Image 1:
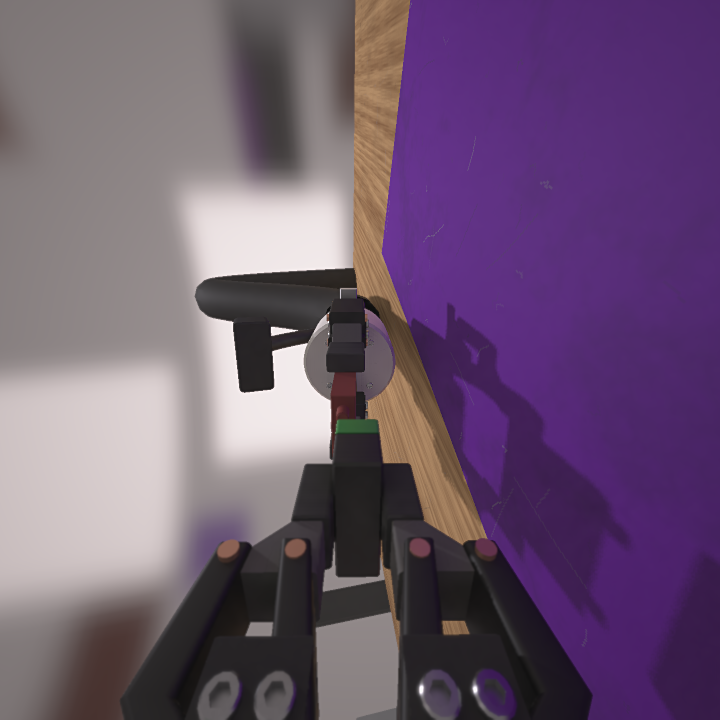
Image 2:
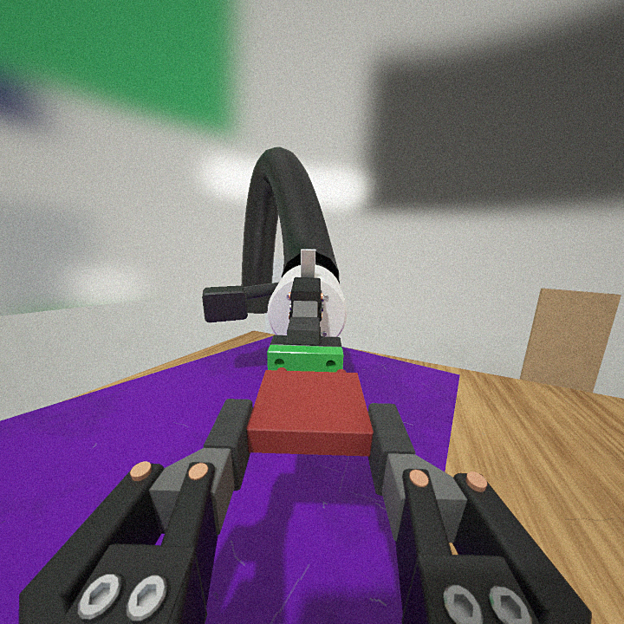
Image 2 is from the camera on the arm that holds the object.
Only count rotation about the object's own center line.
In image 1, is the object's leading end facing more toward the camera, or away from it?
toward
